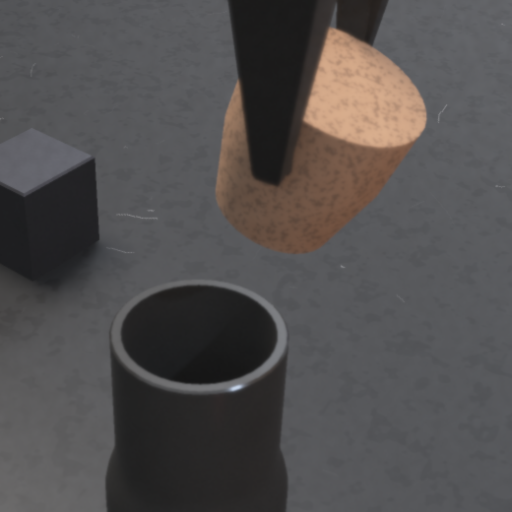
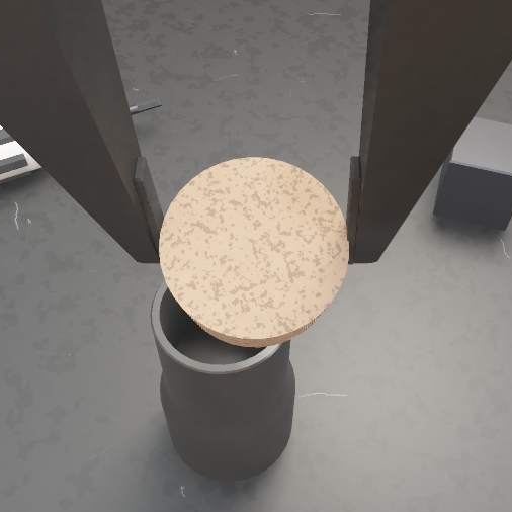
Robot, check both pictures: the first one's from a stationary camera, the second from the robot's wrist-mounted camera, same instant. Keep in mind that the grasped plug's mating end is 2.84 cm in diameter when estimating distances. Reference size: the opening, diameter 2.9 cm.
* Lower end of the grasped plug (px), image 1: (273, 208)
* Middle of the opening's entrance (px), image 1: (199, 332)
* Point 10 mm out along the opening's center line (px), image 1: (200, 288)
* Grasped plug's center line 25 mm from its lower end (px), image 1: (332, 95)
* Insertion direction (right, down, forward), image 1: [-0.05, 0.76, 0.64]
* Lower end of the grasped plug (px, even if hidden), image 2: (255, 286)
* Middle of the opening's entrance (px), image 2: (221, 309)
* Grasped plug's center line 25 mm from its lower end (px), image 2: (255, 250)
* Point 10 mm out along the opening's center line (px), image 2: (219, 285)
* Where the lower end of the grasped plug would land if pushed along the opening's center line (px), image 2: (256, 347)
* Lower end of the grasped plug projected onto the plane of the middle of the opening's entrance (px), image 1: (266, 320)
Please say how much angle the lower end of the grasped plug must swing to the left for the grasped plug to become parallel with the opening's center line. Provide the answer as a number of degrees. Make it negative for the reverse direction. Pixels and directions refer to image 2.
1.2
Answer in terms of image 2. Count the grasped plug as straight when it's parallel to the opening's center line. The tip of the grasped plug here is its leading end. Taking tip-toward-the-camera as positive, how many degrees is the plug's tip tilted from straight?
-19.9 degrees
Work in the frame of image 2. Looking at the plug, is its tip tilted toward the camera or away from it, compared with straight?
away
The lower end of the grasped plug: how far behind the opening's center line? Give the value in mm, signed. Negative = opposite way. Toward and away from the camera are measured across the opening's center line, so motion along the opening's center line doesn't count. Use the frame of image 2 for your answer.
-11
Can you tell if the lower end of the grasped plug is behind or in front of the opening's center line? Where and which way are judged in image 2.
In front
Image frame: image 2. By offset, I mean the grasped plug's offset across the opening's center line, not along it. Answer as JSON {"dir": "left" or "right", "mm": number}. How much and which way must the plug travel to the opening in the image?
{"dir": "left", "mm": 7}
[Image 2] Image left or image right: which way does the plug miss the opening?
Image right
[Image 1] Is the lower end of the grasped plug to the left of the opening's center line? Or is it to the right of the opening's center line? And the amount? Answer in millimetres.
Right, 12 mm
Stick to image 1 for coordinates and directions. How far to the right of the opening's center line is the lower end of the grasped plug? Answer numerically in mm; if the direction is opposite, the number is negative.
12
